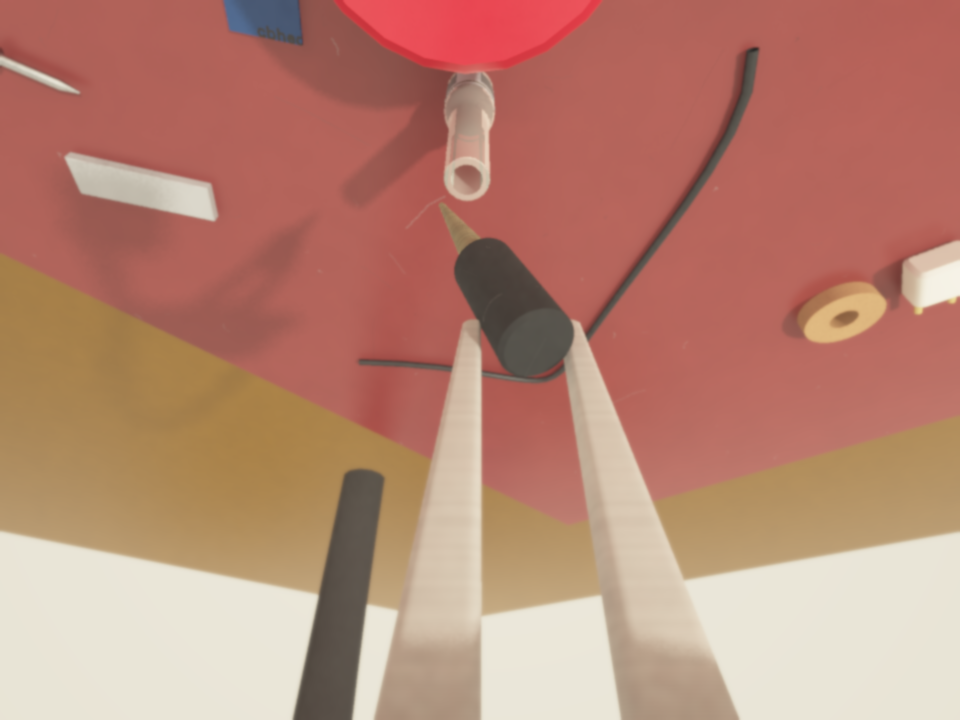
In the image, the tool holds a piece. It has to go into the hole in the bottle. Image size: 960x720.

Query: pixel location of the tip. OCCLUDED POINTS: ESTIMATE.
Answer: [441, 205]
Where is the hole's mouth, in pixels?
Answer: [466, 180]
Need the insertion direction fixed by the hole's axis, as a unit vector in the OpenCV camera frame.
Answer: [0.00, -0.77, 0.64]
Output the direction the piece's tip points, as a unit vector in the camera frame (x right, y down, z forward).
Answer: [-0.29, -0.59, 0.76]
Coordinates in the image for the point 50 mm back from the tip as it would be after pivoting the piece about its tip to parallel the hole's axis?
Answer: [431, 303]
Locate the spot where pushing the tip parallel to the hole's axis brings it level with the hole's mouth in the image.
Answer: [444, 177]
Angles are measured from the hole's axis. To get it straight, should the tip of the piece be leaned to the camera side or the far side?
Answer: Lean it 14° to the camera side.
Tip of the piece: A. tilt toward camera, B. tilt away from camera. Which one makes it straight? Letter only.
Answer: A
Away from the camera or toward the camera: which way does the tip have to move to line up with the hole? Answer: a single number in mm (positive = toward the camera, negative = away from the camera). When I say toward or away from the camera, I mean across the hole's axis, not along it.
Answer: -0.3
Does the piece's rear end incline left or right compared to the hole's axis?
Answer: Right
